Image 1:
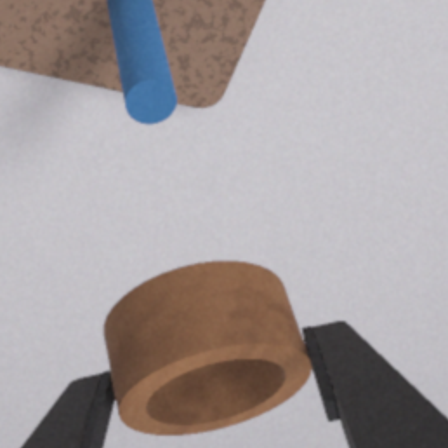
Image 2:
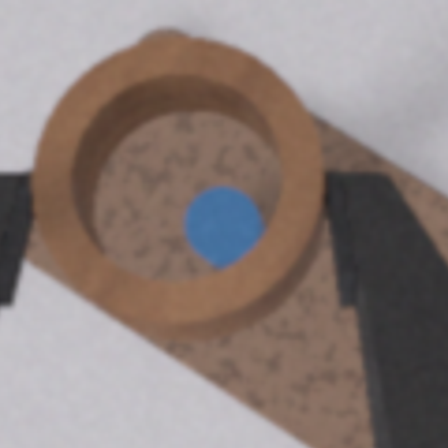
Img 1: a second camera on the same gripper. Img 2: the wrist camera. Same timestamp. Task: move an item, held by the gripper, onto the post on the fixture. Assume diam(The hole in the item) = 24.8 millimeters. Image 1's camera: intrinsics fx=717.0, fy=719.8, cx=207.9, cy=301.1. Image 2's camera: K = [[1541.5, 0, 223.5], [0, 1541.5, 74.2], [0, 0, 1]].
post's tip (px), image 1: (151, 102)
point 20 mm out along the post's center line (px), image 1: (162, 156)
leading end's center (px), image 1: (195, 314)
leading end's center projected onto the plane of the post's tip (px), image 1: (148, 95)
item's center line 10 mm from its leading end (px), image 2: (182, 187)
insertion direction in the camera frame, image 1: [-0.18, -0.77, 0.61]
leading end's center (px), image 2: (191, 205)
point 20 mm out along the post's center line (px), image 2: (214, 215)
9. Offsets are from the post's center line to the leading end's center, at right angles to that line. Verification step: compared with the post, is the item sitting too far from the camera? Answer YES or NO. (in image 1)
NO
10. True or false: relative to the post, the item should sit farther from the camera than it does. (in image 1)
True
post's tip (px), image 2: (222, 224)
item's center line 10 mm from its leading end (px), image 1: (208, 362)
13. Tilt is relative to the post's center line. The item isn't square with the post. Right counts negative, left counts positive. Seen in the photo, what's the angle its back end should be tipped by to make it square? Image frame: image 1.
3°
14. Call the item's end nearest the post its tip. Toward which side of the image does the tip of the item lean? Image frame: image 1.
Left
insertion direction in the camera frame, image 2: [0.06, 0.16, 0.98]
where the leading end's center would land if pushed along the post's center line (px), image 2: (222, 237)
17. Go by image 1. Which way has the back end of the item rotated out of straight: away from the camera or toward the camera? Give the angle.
Away from the camera, 8°
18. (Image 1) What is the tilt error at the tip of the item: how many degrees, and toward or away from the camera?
8° toward the camera
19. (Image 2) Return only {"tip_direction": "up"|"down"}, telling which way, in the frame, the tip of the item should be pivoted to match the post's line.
{"tip_direction": "up"}
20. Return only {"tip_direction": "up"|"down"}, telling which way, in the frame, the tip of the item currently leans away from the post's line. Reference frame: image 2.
{"tip_direction": "down"}
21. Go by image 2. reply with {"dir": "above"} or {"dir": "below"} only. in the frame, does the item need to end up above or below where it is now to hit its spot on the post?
{"dir": "above"}
